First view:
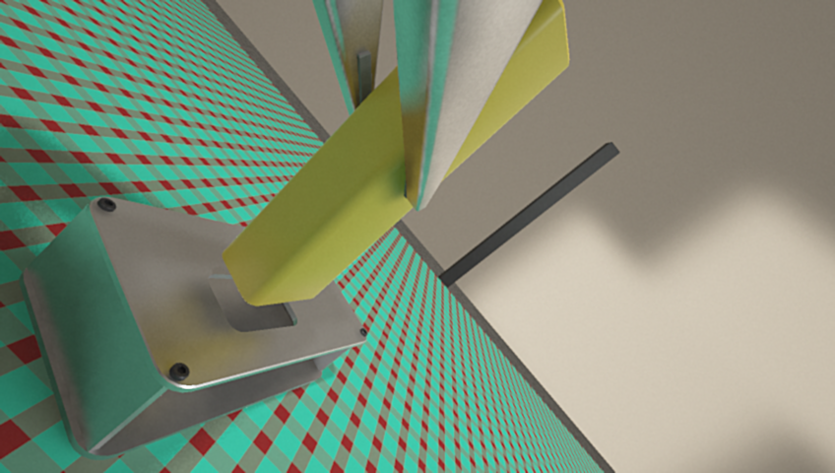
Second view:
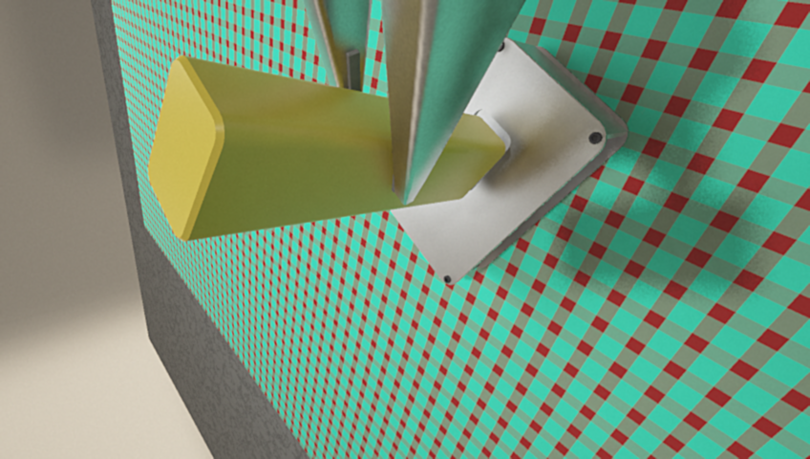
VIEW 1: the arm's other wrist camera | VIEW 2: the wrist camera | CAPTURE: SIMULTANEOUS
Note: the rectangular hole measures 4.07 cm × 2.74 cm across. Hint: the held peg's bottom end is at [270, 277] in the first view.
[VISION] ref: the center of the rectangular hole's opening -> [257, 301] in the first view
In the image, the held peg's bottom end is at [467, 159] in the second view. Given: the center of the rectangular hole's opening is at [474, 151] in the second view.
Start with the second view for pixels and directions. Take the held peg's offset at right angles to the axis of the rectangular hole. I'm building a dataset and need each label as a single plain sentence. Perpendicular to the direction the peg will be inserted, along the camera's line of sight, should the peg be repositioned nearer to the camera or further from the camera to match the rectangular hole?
It should be repositioned further from the camera.
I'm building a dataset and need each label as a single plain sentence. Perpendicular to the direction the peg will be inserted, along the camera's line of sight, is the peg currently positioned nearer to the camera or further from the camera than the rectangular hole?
It is positioned nearer to the camera.
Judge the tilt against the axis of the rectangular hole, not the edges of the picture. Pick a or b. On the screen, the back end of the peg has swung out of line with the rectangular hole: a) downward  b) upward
b
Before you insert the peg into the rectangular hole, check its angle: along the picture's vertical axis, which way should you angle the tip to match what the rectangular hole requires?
Up
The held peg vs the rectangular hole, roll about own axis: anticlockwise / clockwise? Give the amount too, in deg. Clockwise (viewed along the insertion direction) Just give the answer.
0.0°
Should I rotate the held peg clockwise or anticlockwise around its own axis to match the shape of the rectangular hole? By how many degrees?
0.0°
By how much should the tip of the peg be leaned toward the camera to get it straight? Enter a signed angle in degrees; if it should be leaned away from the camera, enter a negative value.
5.3°
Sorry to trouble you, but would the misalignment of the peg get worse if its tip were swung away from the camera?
Yes
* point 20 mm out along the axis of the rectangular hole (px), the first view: [290, 272]
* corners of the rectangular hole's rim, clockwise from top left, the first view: [203, 273], [274, 277], [301, 325], [234, 333]
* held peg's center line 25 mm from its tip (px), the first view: [309, 239]
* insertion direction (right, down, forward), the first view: [-0.76, 0.63, 0.16]
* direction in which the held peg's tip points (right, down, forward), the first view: [-0.72, 0.63, 0.28]
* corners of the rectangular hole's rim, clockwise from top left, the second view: [480, 105], [514, 141], [468, 194], [439, 160]
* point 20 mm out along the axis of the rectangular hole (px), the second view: [452, 155]
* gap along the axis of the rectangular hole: 11 mm
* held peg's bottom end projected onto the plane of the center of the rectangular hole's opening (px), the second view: [479, 157]
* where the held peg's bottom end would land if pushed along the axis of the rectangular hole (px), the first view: [252, 293]
